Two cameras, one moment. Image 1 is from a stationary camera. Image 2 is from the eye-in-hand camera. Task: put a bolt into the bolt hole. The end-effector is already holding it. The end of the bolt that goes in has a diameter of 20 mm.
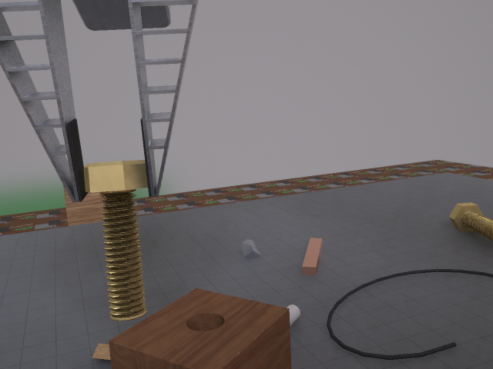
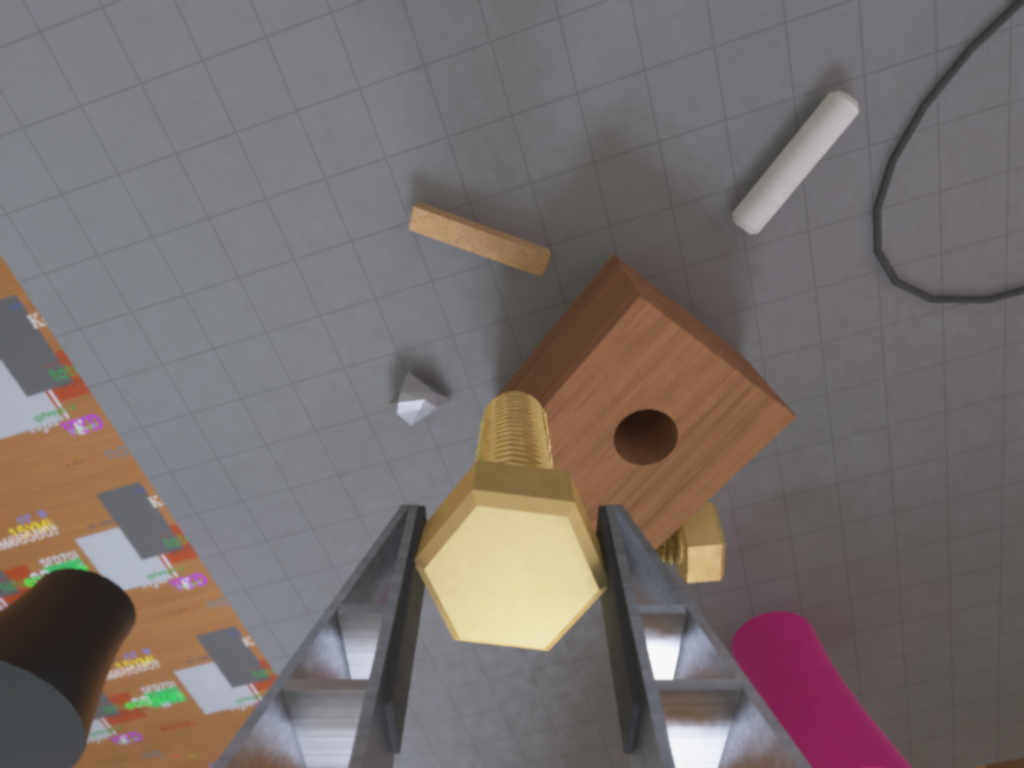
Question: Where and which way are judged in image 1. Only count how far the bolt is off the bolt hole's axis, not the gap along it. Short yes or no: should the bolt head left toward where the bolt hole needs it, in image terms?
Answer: No

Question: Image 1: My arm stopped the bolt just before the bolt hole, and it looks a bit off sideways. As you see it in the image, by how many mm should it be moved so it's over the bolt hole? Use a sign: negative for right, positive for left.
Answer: -40.5 mm

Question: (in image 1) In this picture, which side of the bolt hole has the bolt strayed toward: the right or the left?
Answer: It has strayed toward the left.

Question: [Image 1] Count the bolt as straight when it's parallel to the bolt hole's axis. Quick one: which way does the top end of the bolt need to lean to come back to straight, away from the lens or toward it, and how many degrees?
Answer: Toward the lens, 8°

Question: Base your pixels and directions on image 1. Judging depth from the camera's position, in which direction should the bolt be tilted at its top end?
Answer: Toward the camera's position

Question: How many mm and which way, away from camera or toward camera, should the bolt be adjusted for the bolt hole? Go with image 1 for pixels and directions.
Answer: 13.2 mm toward the camera.

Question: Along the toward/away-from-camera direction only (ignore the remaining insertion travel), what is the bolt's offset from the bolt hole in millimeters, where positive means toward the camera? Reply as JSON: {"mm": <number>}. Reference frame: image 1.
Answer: {"mm": -13.2}
